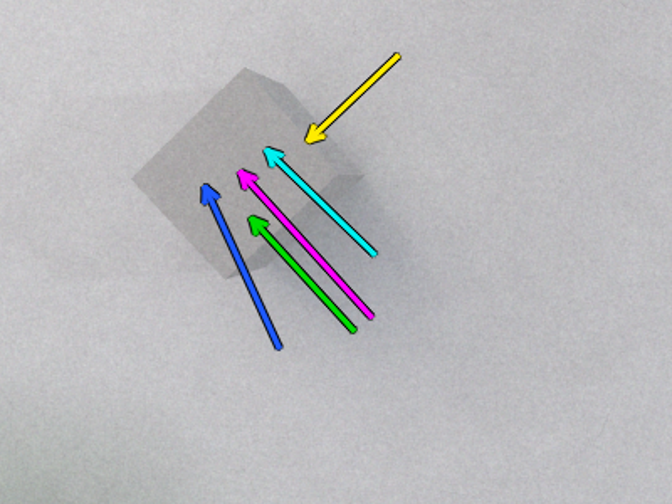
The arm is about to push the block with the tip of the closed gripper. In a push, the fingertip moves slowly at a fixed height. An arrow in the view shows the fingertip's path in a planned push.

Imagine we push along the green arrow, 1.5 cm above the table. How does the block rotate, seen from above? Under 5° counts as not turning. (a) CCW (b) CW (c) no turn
b
